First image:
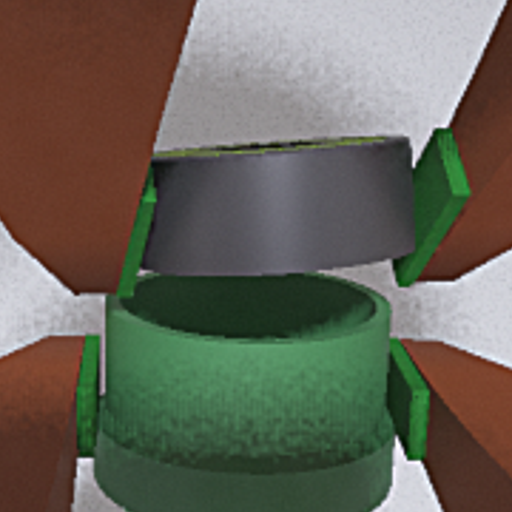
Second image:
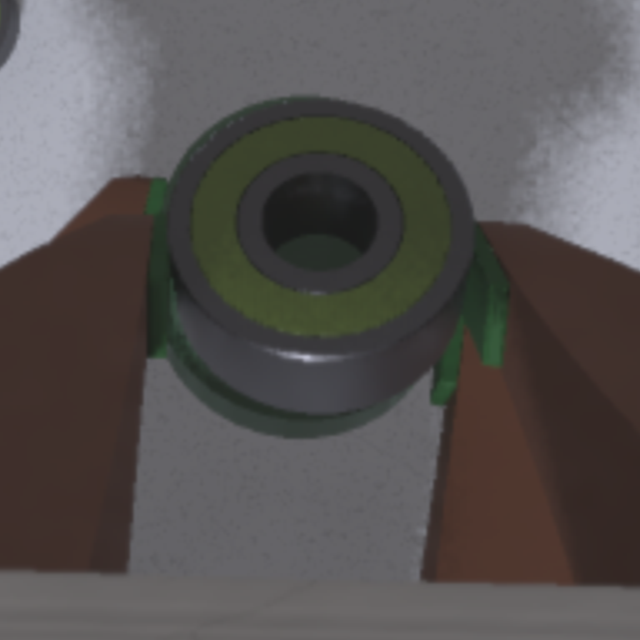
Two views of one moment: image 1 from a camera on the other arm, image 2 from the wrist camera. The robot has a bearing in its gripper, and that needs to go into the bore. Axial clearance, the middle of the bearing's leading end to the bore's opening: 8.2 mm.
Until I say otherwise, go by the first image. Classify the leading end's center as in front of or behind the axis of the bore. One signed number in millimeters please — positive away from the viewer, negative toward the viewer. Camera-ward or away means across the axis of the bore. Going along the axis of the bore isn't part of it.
-9.8
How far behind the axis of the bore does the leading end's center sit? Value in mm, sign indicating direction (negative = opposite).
-9.8
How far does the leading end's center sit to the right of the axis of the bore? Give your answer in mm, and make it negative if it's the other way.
2.9
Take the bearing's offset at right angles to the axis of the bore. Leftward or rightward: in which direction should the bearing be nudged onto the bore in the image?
Leftward
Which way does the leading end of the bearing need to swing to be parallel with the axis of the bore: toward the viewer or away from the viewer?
Away
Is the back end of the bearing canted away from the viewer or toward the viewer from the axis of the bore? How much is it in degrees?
6 degrees away
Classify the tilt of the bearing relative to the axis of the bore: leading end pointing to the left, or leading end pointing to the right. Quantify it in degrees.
6 degrees right
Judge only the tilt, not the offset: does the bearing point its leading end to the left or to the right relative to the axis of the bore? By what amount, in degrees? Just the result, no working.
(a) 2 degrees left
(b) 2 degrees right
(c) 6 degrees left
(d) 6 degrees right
d
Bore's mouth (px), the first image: (247, 300)
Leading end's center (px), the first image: (274, 254)
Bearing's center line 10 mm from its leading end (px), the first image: (268, 165)
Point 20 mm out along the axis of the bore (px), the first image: (253, 136)
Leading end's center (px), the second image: (317, 281)
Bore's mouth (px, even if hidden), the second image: (309, 226)
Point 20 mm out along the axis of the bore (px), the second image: (324, 145)
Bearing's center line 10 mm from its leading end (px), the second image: (319, 231)
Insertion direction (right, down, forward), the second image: [0.01, 0.43, 0.90]
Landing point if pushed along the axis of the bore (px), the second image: (311, 308)
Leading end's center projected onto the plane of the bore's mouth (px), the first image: (271, 324)
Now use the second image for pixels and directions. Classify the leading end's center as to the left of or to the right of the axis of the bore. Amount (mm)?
2.1 mm right
